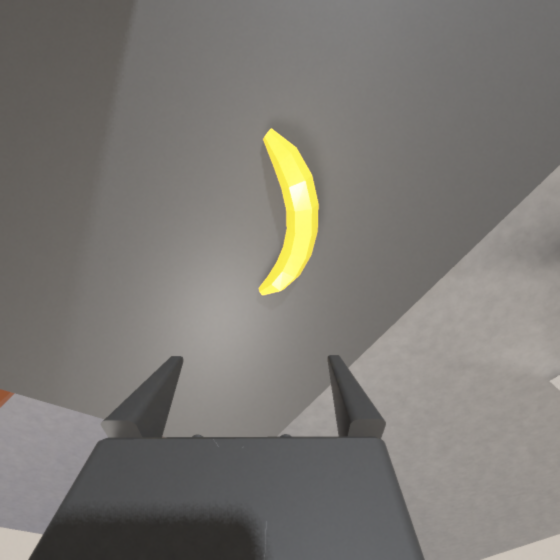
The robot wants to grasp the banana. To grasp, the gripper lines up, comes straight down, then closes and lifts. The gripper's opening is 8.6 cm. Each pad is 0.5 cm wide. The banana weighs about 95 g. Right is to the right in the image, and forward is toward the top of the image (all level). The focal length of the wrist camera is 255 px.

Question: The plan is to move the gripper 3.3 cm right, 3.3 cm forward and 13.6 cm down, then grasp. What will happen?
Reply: The fingers miss it, and close on air.
